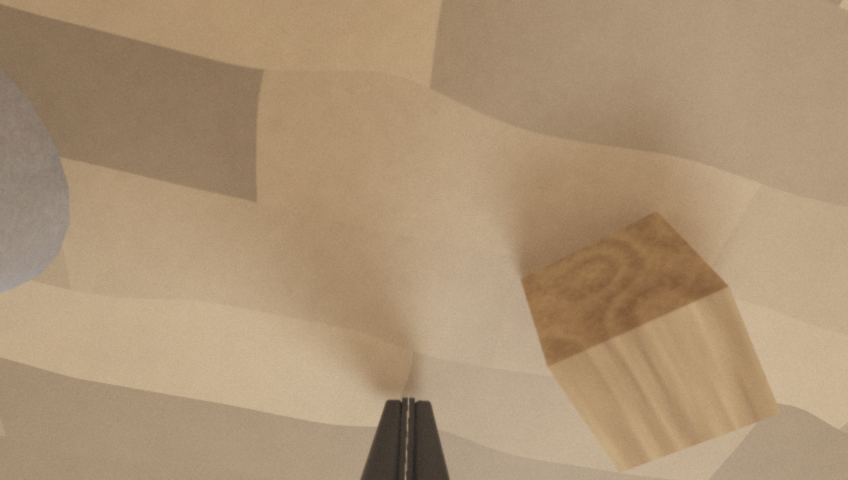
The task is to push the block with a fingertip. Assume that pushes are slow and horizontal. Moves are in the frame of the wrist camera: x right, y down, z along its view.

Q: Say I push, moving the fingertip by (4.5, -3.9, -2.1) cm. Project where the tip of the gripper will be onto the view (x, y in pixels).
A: (608, 277)

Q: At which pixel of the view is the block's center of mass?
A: (638, 340)

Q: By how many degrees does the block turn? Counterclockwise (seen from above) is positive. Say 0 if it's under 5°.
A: -46
